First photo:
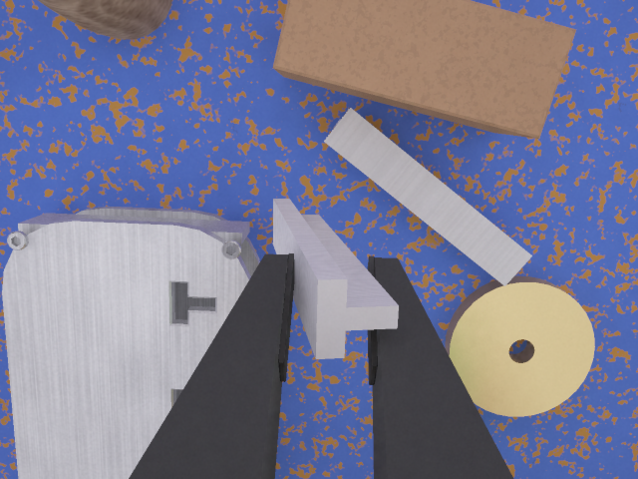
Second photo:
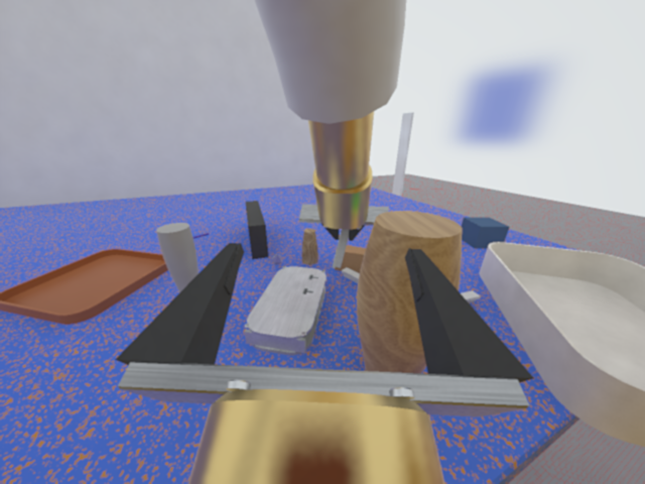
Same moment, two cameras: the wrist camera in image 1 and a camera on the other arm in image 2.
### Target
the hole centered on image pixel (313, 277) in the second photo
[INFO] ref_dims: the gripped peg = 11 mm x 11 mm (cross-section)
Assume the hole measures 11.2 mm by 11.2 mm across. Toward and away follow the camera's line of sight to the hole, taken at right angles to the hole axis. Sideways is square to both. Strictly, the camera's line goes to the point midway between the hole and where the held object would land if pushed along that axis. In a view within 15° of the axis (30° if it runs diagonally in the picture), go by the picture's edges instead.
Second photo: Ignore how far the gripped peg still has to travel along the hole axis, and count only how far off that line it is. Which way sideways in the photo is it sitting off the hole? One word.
right
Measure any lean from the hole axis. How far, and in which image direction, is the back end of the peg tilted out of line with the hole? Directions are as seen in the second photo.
10° to the right
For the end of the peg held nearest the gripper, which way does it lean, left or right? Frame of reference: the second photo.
right
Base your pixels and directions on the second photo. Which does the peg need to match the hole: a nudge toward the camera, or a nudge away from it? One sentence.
It needs a nudge toward the camera.
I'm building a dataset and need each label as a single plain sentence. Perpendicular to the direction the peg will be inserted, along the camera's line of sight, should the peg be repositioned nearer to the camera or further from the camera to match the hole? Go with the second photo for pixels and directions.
It should be repositioned nearer to the camera.
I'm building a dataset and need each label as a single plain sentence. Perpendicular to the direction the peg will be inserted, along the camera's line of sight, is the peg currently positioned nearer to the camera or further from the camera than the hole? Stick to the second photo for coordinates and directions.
It is positioned further from the camera.
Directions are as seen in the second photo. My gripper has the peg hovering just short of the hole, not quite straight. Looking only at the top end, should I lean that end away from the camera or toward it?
Away from the camera.
